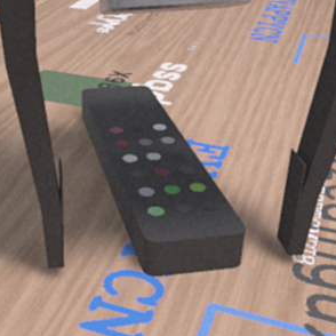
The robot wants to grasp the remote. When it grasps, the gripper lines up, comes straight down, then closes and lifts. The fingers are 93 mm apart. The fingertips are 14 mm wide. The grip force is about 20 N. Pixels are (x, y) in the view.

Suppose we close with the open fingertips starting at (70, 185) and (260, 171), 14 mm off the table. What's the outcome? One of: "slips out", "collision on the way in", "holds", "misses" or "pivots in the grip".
holds
